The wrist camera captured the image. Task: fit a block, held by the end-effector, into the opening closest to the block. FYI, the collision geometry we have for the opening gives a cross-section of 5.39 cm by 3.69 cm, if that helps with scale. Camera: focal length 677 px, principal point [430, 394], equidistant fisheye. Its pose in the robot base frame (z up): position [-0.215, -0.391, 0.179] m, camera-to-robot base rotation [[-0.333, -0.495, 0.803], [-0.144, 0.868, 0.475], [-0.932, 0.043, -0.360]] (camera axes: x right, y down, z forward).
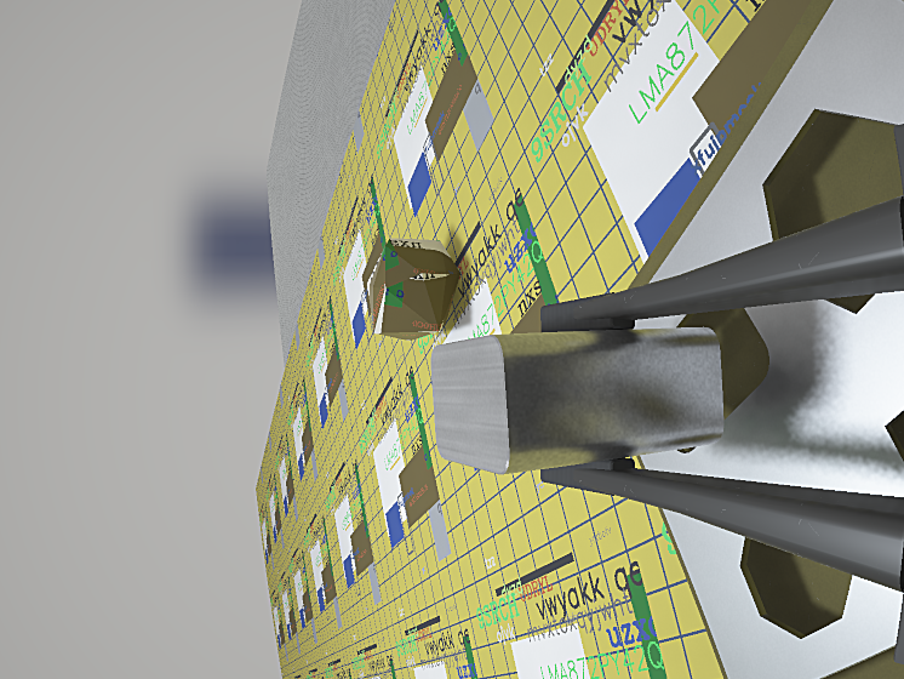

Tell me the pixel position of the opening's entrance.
[701, 370]

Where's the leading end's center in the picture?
[667, 386]

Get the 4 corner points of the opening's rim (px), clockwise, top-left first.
[720, 270], [778, 365], [680, 462], [638, 374]

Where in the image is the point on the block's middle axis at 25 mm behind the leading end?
[598, 392]

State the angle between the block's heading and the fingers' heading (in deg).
96

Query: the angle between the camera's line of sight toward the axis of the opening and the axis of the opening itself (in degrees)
46

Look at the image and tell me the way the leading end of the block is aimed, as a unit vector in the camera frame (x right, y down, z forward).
[0.95, -0.07, 0.32]

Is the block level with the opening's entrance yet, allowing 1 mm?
No

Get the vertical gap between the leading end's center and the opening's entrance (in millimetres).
19.2

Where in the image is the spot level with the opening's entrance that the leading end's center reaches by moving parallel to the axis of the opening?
[711, 383]

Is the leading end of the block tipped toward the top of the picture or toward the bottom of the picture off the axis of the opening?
Up

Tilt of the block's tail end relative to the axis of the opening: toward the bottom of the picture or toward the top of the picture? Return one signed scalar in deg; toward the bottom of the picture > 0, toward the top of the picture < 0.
2

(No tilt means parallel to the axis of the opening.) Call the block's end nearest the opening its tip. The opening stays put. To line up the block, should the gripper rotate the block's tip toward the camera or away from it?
Rotate the tip 3° away from the camera.

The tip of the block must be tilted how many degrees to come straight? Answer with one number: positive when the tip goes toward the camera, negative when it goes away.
-3°

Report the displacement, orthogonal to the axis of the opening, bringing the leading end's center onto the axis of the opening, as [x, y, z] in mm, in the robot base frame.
[6.3, -1.5, 0.0]

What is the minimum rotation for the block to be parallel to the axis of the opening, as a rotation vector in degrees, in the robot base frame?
[3, -1, 0]

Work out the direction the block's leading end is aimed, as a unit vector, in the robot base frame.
[-0.02, -0.05, -1.00]

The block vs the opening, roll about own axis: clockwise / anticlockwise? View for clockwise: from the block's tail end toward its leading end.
Clockwise

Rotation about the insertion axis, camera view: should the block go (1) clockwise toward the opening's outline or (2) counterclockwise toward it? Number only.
2

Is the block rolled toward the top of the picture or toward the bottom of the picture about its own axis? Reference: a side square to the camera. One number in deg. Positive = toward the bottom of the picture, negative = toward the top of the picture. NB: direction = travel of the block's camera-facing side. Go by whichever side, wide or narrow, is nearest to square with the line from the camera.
3

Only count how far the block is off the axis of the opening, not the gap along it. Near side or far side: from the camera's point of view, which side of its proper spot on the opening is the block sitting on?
Near side

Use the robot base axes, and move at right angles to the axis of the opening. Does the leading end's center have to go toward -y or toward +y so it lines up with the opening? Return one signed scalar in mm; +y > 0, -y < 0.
-1.5

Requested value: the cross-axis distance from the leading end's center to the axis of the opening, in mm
6.5
